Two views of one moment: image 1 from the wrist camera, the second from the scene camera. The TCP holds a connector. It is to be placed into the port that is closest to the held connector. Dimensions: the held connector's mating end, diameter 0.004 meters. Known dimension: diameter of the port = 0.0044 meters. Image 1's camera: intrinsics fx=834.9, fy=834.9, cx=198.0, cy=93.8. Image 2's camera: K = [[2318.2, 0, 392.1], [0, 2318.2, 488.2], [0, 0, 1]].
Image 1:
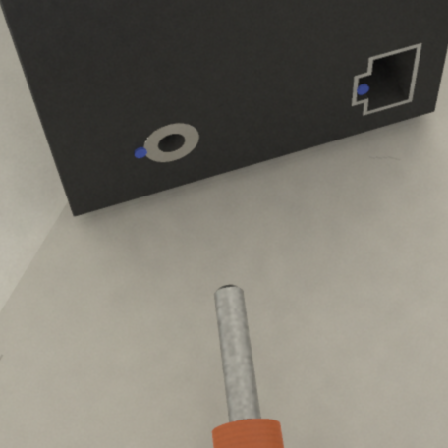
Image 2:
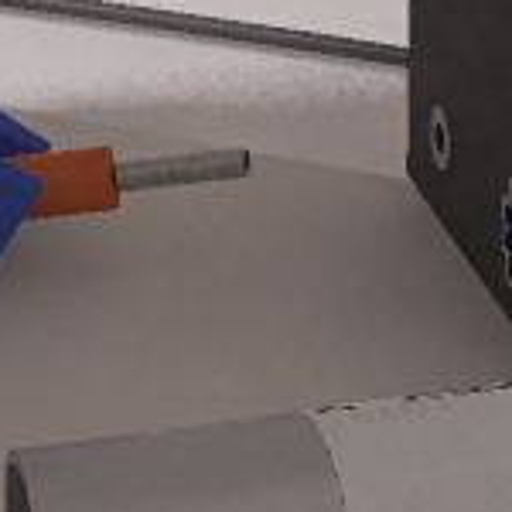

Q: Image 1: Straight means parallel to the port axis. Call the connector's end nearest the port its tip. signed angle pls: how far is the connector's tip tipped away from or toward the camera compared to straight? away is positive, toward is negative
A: -5.3°

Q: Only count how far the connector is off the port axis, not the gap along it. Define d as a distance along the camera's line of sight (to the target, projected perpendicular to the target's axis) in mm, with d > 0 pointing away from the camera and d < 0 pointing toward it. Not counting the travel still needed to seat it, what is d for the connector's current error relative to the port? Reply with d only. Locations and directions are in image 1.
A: 0.9

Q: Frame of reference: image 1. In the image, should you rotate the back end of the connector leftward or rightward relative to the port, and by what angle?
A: Rightward, 11.9°

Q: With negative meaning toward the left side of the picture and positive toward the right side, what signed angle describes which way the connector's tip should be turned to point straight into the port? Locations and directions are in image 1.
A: -11.9°

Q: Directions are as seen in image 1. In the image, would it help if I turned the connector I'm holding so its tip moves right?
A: No
